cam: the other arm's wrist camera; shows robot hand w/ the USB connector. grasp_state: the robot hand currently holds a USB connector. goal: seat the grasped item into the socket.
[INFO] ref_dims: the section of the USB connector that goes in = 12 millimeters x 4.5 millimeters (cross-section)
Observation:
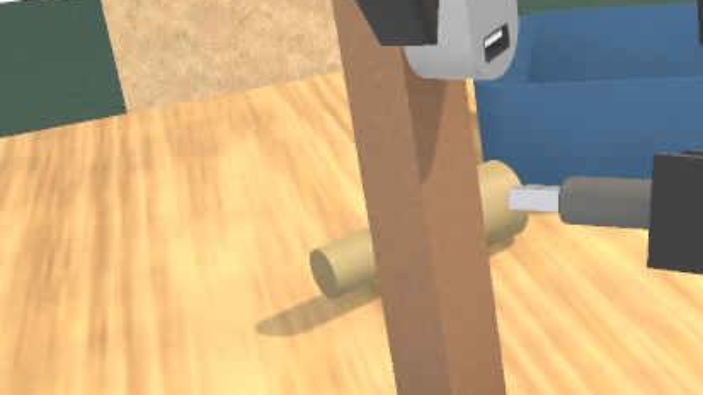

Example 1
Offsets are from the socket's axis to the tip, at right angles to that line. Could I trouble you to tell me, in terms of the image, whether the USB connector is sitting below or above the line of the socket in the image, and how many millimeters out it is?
Below, 33 mm
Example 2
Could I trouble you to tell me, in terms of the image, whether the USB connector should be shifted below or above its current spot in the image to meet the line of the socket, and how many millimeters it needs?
Above, 33 mm
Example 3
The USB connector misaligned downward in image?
Yes
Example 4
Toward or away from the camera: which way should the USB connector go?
Toward the camera
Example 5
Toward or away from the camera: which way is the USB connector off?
Away from the camera
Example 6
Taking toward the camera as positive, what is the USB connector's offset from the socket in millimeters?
-2 mm
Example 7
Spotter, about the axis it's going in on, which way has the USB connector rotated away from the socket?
Clockwise
